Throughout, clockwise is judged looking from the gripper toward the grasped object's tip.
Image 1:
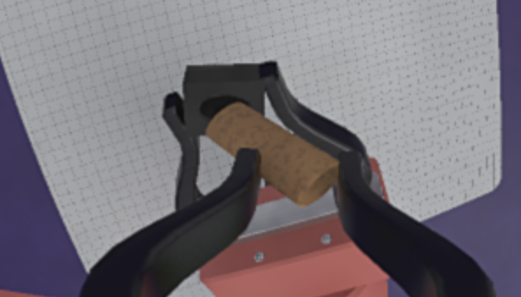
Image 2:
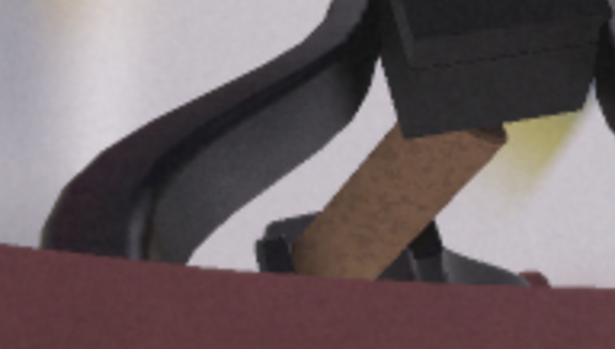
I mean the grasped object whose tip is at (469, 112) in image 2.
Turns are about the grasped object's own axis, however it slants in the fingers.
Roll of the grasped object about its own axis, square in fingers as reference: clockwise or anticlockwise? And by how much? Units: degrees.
27° anticlockwise
